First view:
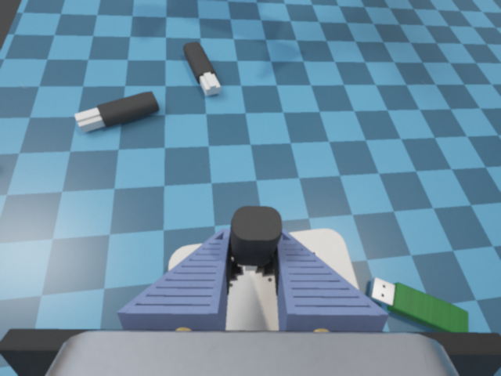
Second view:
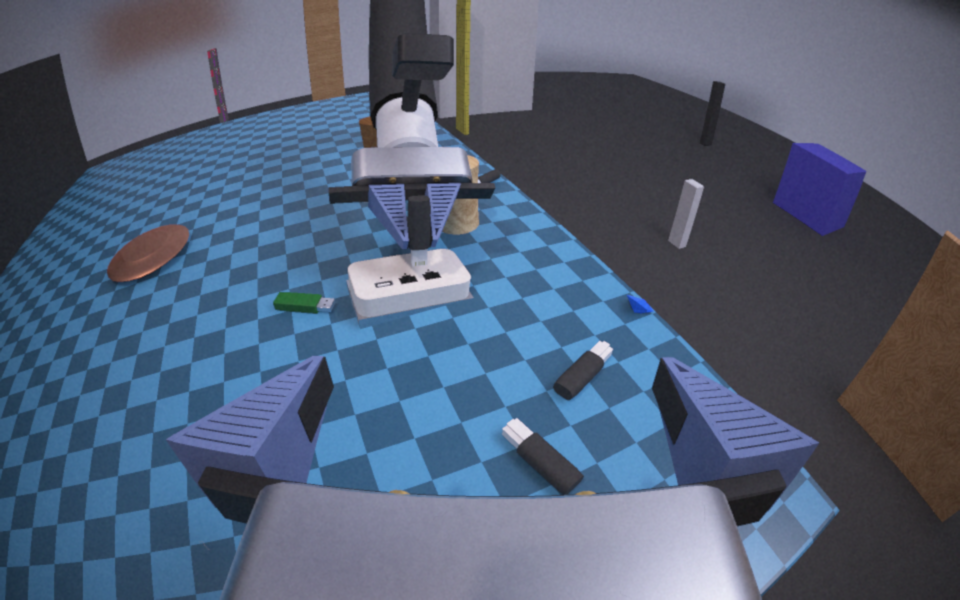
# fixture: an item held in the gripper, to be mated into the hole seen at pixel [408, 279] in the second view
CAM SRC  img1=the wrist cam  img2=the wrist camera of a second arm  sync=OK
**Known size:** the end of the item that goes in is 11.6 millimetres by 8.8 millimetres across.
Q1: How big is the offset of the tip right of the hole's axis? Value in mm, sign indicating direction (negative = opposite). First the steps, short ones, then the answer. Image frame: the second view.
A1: Tip at x=419, y=263, hole at x=408, y=279
Gap along the axis ≈ 13.4 mm
Pushed straight in, it lands at x=418, y=277
Its miss has a component of 10.7 px right
Scale that way ≈ 1.27 px/mm
Offset = 10.7 / 1.27 = 8.4 mm
So: +8.4
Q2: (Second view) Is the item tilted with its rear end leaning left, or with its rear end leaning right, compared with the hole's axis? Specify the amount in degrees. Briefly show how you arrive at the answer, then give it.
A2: Tip at x=419, y=263
50 mm back along its center line: x=419, y=203
If it were straight, that would be at x=421, y=204
The difference has a component of 2.6 px left
At about 1.4 px/mm, that's 2.6 / 1.4 = 1.9 mm
Its rear end leans asin(1.9 / 50) = 2° that way, so its tip points right
So: left, 2°
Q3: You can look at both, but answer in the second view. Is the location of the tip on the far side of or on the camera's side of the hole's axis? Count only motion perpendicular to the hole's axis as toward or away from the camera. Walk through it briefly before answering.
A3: The second view: tip at x=419, y=263, hole at x=408, y=279
The first view: tip at x=250, y=259, hole at x=267, y=263
Let g be the gap along the axis, d the offset away from the second view's camera, and s the offset to the right in the second view
s ≈ 8.4 mm
In the second view it looks 12.5 mm out along the axis: 0.82 g + 0.58 d - 0.01 s = 12.5
In the first view it looks -0.4 mm out along the axis: 0.24 g - 0.97 d - 0.09 s = -0.4
Solving: g = 13.3 mm, d = 2.9 mm
So: far side
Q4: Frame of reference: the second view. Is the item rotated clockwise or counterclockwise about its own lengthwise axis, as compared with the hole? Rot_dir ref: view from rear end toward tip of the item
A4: clockwise
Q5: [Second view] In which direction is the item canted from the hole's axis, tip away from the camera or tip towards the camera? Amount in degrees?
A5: towards, 2°
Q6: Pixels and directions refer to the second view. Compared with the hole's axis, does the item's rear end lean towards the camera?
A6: no
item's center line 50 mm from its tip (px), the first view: x=256, y=226
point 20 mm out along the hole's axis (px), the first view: x=269, y=252
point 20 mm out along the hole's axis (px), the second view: x=408, y=258
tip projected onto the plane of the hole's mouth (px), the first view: x=250, y=265
